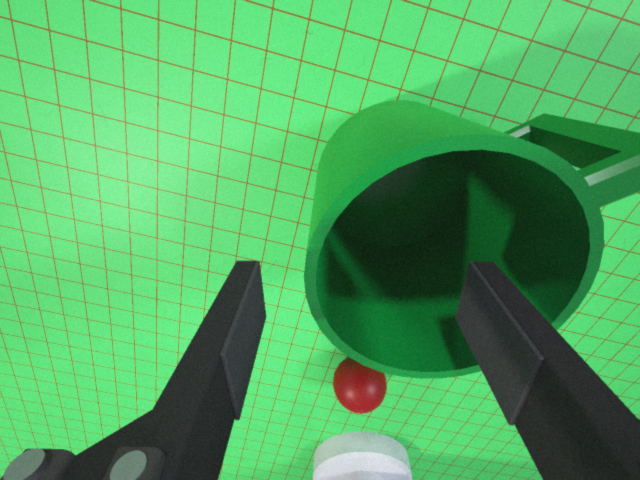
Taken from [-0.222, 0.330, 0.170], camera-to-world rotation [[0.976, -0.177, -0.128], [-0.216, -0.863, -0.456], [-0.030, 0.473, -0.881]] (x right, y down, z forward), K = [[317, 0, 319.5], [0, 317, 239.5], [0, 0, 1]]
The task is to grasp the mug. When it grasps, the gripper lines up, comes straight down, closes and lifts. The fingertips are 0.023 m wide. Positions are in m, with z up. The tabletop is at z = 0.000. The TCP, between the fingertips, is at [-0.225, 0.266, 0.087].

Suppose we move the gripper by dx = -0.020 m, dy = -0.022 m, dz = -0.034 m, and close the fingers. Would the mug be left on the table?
Yes
